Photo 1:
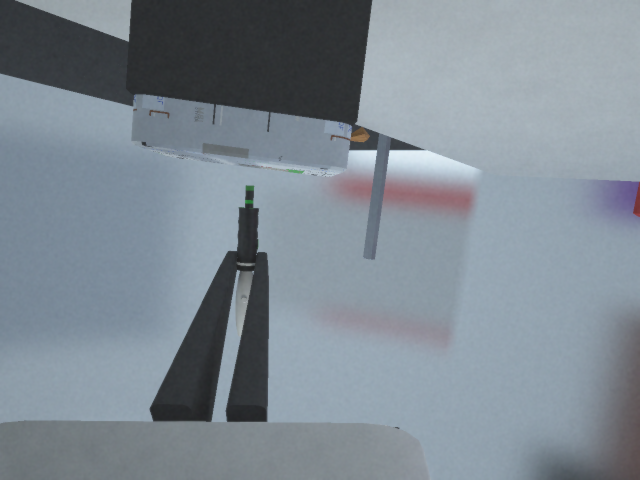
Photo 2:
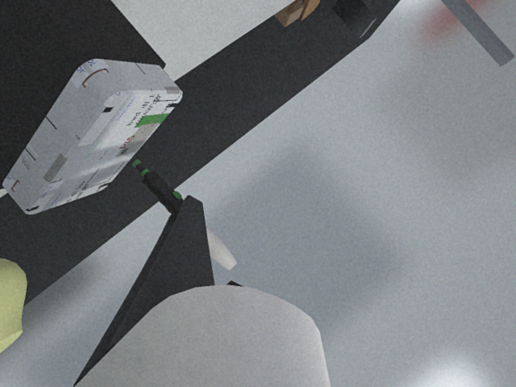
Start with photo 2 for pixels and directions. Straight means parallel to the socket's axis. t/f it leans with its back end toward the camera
true
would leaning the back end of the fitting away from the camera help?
yes
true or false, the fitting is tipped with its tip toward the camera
false
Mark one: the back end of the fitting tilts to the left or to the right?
right
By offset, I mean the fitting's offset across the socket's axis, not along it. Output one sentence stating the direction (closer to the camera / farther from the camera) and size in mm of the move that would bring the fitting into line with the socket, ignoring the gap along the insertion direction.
Move it 5 mm farther from the camera.
